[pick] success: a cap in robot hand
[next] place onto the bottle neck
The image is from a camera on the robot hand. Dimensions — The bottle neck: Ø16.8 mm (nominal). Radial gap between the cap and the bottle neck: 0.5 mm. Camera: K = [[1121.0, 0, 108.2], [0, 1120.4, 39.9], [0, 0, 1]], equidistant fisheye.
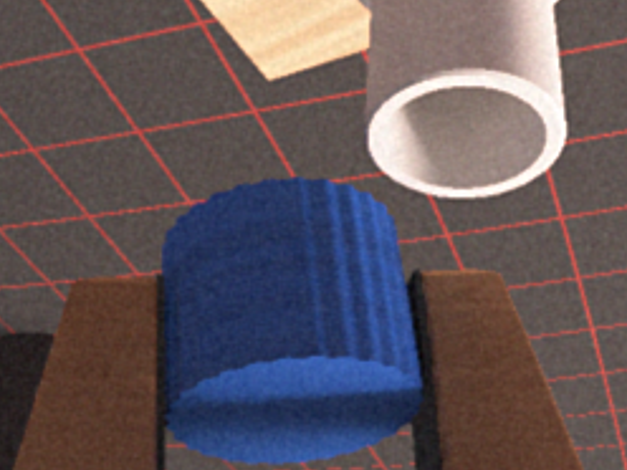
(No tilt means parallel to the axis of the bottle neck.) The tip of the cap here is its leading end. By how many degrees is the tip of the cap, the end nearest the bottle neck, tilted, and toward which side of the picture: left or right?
10° to the left

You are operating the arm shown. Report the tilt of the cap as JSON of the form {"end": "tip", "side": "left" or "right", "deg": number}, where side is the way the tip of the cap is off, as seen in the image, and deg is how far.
{"end": "tip", "side": "left", "deg": 10}

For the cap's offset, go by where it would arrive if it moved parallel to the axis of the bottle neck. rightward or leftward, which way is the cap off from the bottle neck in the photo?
leftward

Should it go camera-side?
Yes.

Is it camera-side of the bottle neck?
No.
